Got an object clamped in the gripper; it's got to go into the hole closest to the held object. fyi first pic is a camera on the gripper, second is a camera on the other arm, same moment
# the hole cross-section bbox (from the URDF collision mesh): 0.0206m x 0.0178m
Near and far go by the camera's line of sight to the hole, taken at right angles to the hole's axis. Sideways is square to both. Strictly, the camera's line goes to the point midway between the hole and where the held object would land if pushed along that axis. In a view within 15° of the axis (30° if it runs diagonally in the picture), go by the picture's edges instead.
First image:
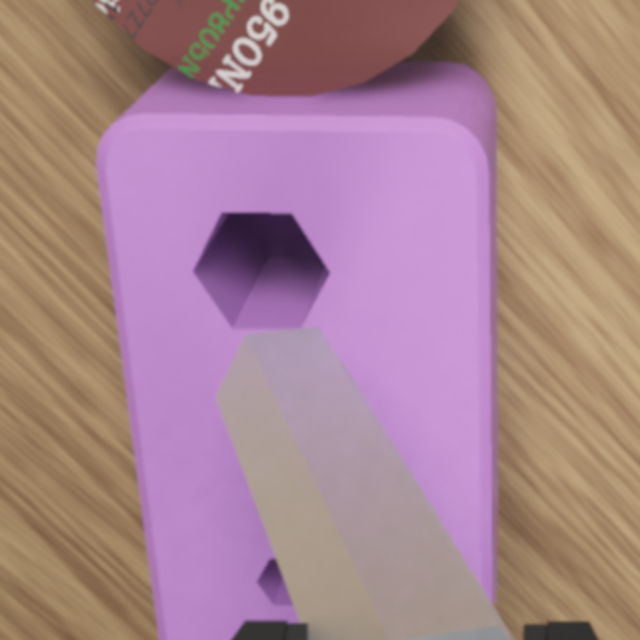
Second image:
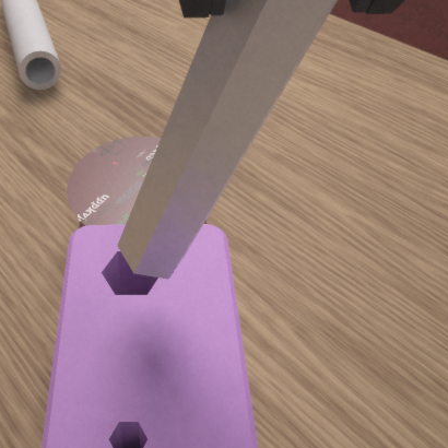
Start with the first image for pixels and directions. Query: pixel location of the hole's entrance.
[261, 272]
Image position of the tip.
[286, 389]
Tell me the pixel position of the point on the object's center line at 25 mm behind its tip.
[319, 456]
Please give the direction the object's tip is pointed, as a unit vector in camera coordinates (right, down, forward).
[-0.31, -0.46, 0.83]
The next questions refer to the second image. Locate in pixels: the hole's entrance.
[131, 272]
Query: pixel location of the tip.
[150, 251]
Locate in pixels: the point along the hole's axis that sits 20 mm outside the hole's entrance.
[129, 234]
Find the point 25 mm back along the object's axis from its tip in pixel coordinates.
[181, 190]
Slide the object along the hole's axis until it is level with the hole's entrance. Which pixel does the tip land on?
[151, 295]
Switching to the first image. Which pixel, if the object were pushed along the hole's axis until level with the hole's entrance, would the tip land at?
[308, 331]
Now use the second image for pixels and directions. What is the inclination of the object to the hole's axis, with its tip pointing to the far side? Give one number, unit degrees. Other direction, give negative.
-1
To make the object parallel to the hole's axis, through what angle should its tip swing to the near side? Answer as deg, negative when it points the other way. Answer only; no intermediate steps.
-1
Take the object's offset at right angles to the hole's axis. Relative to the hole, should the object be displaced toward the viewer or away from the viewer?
Away from the viewer
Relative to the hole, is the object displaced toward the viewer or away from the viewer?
Toward the viewer
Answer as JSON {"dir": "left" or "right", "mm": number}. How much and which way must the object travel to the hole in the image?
{"dir": "left", "mm": 6}
